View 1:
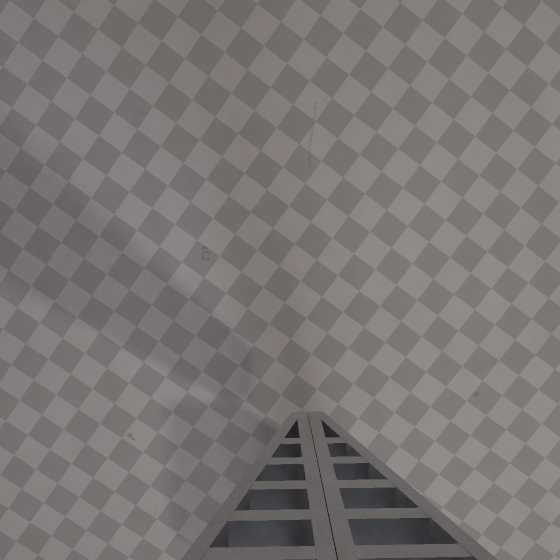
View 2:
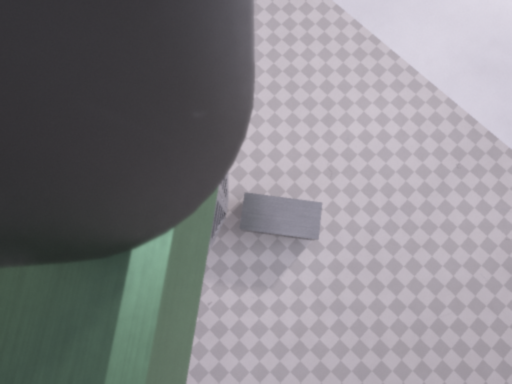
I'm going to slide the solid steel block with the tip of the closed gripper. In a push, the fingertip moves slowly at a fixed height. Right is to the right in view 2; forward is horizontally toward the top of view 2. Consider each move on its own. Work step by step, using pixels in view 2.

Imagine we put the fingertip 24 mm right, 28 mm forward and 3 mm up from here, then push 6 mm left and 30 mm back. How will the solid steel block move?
Center of mass: (279, 217)
Path: (255, 158) to (243, 210)
Looking along the push, its line passes 21 mm right of the center of mass.
Pushing on the right turns it counterclockwise.
Answer: It slides, and turns counterclockwise by about 30° (seen from above).

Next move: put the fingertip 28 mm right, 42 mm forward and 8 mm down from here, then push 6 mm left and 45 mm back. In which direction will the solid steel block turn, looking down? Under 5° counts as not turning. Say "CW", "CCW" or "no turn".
Center of mass: (279, 217)
Path: (262, 140) to (252, 212)
Looking along the push, its line passes 16 mm right of the center of mass.
Pushing on the right turns it counterclockwise.
Answer: CCW

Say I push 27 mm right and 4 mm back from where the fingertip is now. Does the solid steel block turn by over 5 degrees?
Center of mass: (279, 217)
Path: (213, 207) to (261, 214)
The line of the push goes through the center of mass.
That leaves almost no lever to turn it.
Answer: No.

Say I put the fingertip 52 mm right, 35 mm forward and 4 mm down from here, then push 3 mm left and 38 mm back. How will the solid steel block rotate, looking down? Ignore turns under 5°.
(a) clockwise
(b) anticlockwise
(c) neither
Center of mass: (279, 217)
Path: (303, 150) to (299, 214)
Looking along the push, its line passes 11 mm left of the center of mass.
Pushing on the left turns it clockwise.
Answer: a

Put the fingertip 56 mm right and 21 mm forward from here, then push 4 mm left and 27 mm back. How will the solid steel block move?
Center of mass: (279, 217)
Path: (311, 170) to (306, 217)
Looking along the push, its line passes 15 mm left of the center of mass.
Pushing on the left turns it clockwise.
Answer: It slides, and turns clockwise by about 30° (seen from above).

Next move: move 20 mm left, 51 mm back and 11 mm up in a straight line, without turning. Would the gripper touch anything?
Path of the gripper's tip: (213, 207) to (168, 305)
Height above the table: 13 mm to 25 mm
Nothing is in the way.
Answer: No.
